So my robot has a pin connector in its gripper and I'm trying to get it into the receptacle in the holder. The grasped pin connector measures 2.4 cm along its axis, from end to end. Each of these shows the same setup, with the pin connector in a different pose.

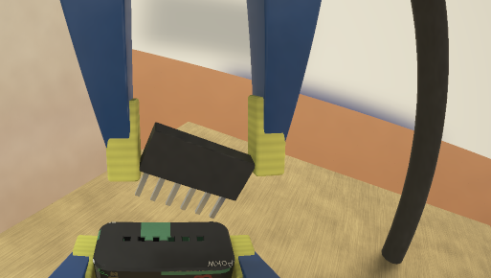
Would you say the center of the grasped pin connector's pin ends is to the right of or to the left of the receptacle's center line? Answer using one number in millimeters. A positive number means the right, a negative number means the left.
3.7
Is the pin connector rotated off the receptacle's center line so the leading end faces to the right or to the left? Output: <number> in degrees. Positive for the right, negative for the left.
-21
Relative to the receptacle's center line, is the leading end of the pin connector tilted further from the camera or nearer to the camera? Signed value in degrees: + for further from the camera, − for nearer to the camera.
-1

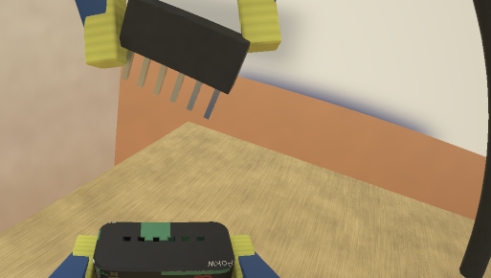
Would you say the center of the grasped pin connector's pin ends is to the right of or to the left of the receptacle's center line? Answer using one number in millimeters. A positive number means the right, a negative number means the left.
0.1
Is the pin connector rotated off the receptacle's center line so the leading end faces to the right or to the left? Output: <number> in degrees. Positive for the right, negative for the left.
-15
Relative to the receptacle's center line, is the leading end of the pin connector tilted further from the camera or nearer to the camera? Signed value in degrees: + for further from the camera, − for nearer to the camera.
12

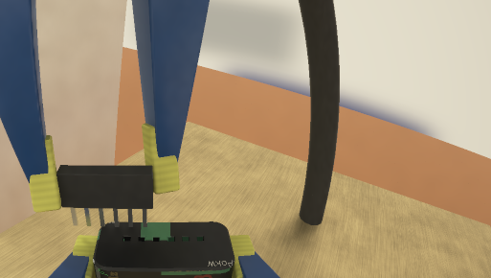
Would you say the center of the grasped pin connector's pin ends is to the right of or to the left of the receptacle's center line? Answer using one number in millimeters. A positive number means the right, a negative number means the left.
-18.6
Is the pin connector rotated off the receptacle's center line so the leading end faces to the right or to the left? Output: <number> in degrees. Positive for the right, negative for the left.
0
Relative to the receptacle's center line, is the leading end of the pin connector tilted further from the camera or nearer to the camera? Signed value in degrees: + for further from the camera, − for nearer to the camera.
0

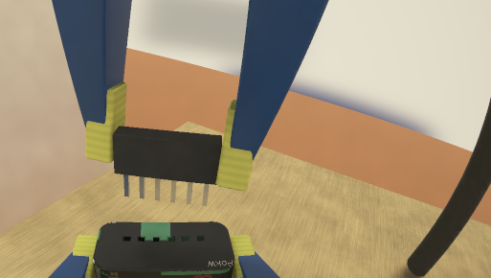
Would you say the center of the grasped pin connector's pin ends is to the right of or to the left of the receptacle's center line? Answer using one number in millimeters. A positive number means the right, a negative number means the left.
0.5
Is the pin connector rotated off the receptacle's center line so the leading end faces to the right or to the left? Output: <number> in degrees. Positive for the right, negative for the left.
-1
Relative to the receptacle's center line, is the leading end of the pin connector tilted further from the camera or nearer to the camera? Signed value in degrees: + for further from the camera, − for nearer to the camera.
2

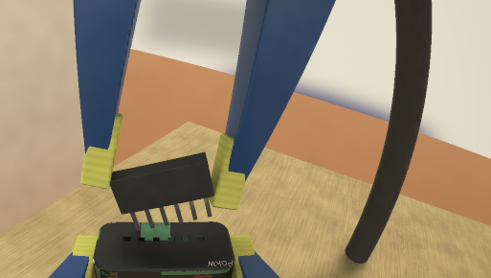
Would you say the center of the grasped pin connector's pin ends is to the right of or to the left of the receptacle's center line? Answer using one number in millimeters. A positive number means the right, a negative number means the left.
3.5
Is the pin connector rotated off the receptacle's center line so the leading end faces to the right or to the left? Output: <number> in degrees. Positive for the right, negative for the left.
14
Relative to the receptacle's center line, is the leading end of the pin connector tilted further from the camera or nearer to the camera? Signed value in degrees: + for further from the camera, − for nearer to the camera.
1

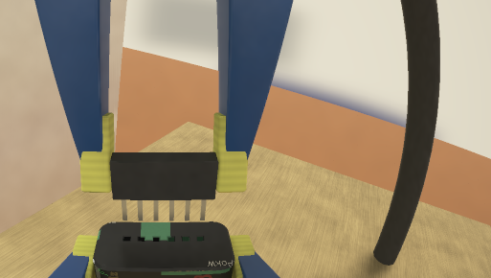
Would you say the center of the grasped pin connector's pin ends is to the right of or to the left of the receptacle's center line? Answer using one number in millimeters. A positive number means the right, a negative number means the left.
0.0
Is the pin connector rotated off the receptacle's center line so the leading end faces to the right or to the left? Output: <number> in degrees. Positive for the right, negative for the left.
0
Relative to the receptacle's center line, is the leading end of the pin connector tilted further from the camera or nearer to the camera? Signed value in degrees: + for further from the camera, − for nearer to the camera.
0

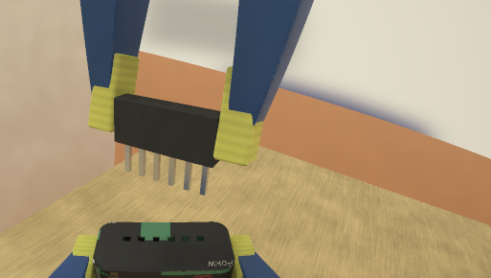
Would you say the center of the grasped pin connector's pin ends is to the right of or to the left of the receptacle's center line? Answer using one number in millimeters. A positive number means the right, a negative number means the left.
-0.1
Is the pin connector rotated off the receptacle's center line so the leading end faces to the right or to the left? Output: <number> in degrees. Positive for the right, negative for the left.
-2
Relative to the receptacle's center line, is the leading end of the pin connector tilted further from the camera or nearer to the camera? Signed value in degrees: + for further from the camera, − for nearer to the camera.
-4

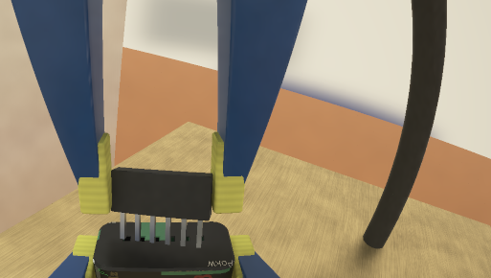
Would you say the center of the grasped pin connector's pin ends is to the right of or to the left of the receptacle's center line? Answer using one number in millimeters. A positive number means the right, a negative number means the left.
-1.2
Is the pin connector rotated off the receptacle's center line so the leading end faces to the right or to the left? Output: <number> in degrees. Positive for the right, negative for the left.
-1
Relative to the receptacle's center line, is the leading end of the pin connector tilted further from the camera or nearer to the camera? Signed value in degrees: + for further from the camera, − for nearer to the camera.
-21
